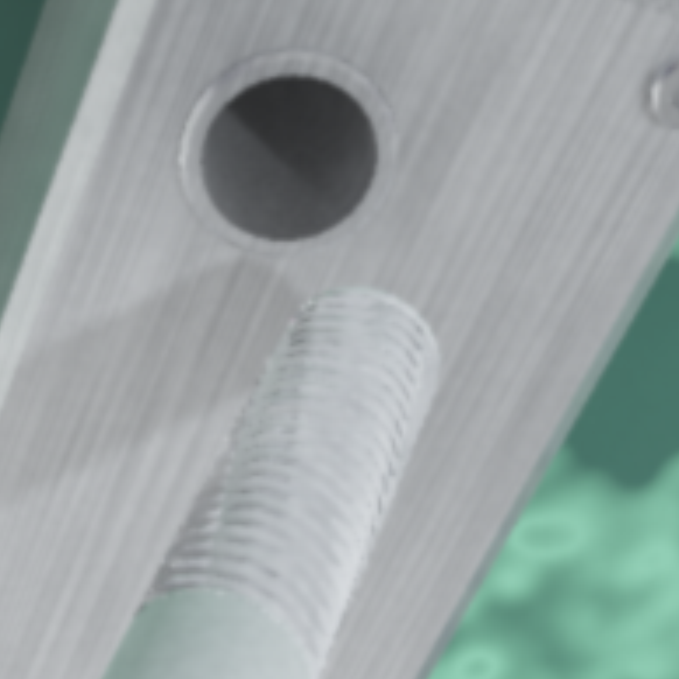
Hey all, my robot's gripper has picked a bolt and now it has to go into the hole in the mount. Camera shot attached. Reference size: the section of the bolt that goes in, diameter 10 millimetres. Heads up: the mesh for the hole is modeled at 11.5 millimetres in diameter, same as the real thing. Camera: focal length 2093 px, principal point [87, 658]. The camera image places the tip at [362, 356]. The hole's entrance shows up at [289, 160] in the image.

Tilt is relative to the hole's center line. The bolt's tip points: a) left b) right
b
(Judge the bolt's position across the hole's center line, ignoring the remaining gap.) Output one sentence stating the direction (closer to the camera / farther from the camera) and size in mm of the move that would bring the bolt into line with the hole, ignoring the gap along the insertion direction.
Move it 7.4 mm closer to the camera.
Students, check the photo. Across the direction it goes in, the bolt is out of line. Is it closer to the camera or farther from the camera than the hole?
Farther
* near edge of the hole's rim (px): [271, 77]
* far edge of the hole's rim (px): [305, 239]
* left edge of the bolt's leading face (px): [287, 362]
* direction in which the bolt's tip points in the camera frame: [0.32, -0.58, 0.75]
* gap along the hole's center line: 14.0 mm
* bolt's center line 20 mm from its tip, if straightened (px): [401, 537]
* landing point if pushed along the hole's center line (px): [340, 254]
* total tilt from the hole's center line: 18.4°
